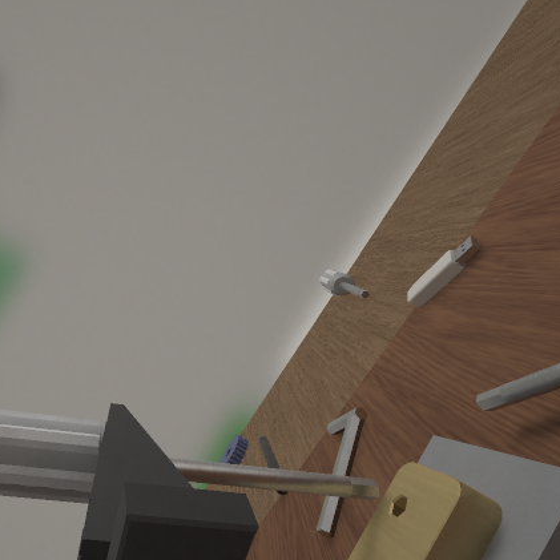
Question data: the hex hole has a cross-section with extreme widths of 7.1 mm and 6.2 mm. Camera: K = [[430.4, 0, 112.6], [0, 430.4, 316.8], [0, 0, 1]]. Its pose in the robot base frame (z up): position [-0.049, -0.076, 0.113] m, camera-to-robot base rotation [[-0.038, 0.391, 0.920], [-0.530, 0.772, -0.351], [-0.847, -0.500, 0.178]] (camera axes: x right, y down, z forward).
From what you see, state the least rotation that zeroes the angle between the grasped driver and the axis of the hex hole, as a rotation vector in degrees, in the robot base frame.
[27, 6, 0]

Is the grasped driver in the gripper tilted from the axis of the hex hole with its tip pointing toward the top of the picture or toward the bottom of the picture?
up

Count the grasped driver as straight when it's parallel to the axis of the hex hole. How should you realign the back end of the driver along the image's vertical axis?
Tilt it up

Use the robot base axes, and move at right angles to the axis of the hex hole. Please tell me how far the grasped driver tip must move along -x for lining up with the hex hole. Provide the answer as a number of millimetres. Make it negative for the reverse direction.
+11.0

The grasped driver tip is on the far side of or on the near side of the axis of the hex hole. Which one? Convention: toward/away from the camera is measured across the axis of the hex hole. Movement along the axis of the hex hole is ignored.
far side

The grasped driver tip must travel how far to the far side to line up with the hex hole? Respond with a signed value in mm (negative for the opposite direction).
-11.8

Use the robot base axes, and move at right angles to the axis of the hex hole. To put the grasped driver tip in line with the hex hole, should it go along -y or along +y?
+y

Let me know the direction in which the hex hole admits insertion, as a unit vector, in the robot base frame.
[0.00, 0.00, -1.00]

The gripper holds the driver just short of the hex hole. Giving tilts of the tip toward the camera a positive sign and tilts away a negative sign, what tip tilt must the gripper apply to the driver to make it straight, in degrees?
+15°

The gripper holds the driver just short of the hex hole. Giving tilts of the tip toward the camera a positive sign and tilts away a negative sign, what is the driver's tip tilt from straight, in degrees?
-15°
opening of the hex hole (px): (398, 505)
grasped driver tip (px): (373, 489)
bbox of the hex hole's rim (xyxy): [390, 495, 406, 516]
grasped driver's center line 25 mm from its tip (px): (302, 482)
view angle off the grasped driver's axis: 53°
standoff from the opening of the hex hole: 2.3 mm
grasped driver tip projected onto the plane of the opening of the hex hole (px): (380, 493)
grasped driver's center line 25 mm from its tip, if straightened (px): (304, 447)
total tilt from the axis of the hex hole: 28°
